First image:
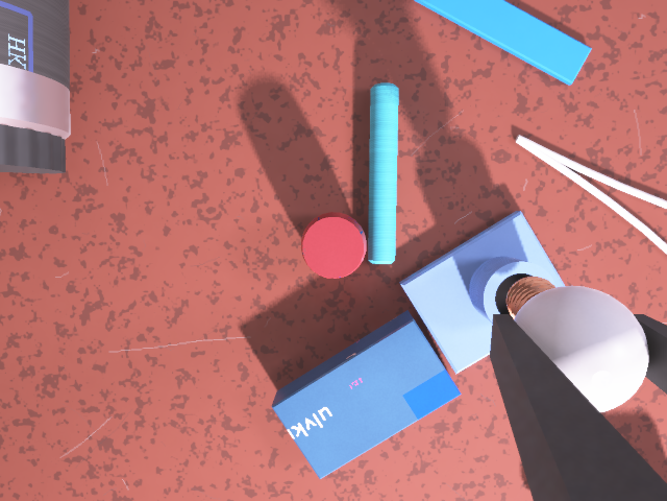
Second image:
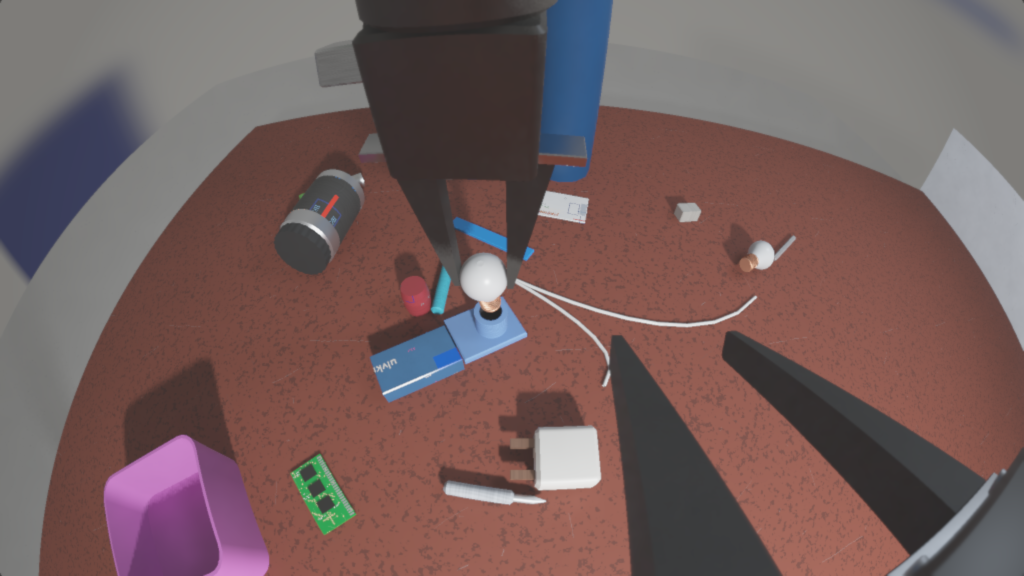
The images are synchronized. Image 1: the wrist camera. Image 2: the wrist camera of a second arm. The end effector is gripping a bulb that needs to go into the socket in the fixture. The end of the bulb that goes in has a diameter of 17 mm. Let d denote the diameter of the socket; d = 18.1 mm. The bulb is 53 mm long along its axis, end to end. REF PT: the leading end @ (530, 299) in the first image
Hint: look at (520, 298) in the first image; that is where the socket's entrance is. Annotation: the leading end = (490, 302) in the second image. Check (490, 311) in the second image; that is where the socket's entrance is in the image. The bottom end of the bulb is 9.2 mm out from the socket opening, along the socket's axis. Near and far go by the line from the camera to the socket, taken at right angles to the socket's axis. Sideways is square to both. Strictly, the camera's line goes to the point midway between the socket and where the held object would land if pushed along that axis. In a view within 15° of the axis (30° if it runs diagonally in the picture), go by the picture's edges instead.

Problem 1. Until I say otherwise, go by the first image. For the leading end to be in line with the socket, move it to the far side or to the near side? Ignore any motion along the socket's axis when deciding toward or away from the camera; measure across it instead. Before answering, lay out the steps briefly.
The first image: leading end at (530, 299), socket at (520, 298)
The second image: leading end at (490, 302), socket at (490, 311)
Let g be the gap along the axis, d the offset away from the first image's camera, and s the offset downward in the first image
s ≈ -1.3 mm
In the first image it looks 2.9 mm out along the axis: 0.39 g + 0.92 d + 0.01 s = 2.9
In the second image it looks 6.6 mm out along the axis: 0.58 g - 0.45 d - 0.67 s = 6.6
Solving: g = 9.3 mm, d = -0.8 mm
So: far side
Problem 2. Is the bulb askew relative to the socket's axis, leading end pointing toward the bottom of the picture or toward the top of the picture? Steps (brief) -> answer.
Leading end at (530, 299)
50 mm back along its center line: (596, 373)
If it were straight, that would be at (616, 339)
The difference has a component of 39.1 px toward the bottom of the picture
At about 4.3 px/mm, that's 39.1 / 4.3 = 9.1 mm
Its back end leans asin(9.1 / 50) = 10° that way, so its leading end points toward the top of the picture
So: up
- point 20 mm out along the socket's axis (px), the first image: (544, 310)
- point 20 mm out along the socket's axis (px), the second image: (489, 295)
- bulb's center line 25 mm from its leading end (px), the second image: (486, 285)
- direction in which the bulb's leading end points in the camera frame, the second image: [0.07, 0.50, 0.86]
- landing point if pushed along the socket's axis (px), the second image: (490, 309)
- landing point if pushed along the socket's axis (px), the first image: (520, 294)
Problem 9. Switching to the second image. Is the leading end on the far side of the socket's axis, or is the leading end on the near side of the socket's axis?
far side
